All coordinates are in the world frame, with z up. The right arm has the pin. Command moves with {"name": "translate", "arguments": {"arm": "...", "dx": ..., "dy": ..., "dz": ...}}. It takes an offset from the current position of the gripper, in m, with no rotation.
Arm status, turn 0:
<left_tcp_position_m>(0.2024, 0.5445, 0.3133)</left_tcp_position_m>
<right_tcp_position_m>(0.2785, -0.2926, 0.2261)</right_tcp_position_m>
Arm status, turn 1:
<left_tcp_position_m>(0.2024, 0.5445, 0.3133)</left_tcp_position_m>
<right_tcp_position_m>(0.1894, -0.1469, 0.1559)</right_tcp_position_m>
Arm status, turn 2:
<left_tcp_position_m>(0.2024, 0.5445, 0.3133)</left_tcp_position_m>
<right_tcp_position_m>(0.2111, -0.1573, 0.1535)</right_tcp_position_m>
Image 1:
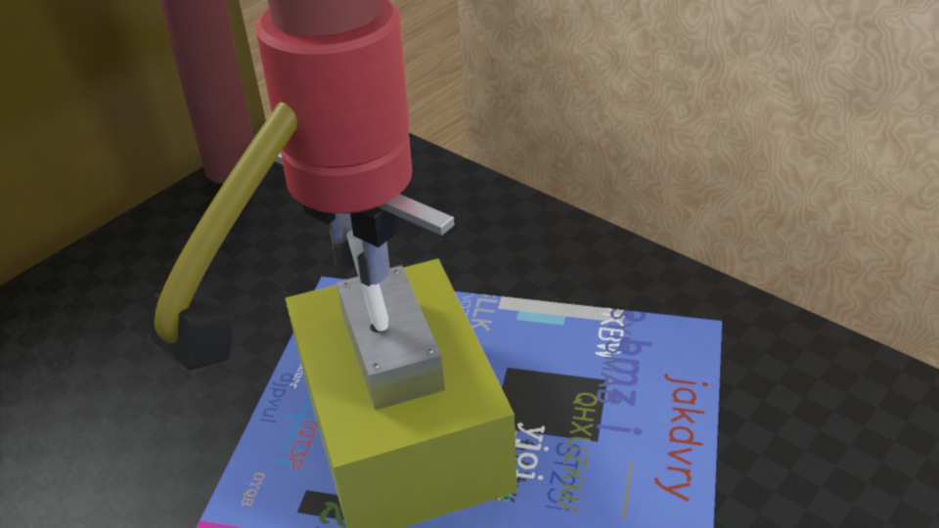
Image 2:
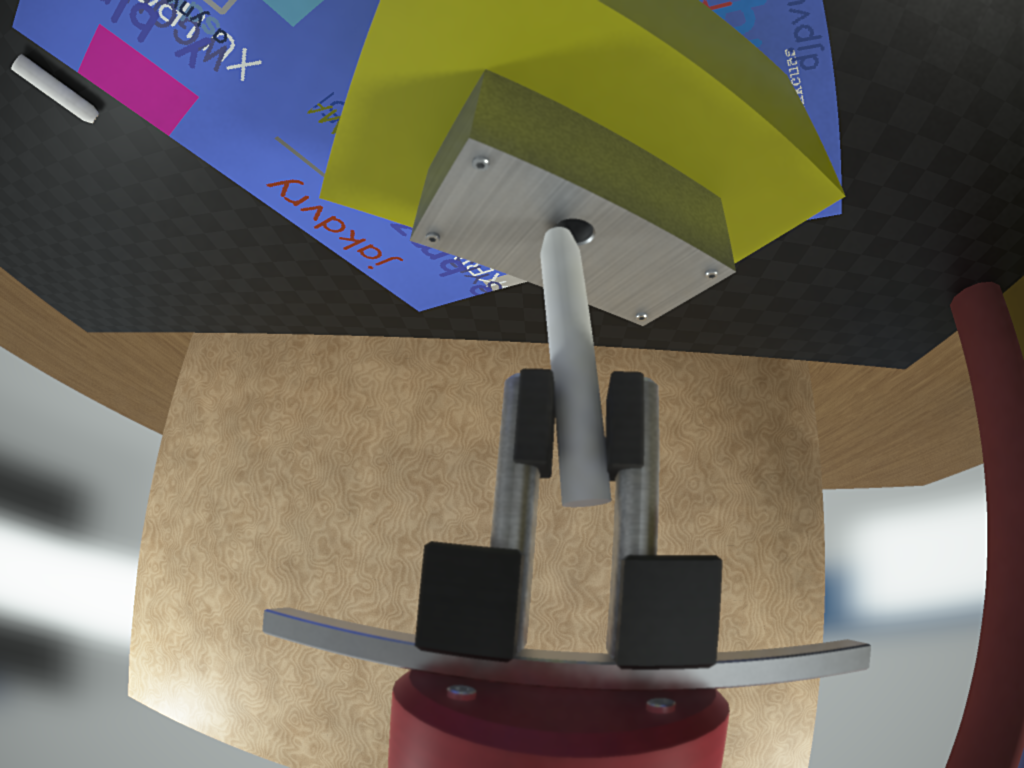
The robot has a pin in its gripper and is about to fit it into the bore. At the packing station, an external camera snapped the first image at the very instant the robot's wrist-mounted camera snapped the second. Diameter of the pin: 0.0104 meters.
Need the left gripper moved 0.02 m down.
{"name": "translate", "arguments": {"arm": "left", "dx": 0.0000, "dy": 0.0000, "dz": -0.0200}}

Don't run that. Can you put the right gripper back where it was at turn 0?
{"name": "translate", "arguments": {"arm": "right", "dx": 0.0674, "dy": -0.1353, "dz": 0.0726}}
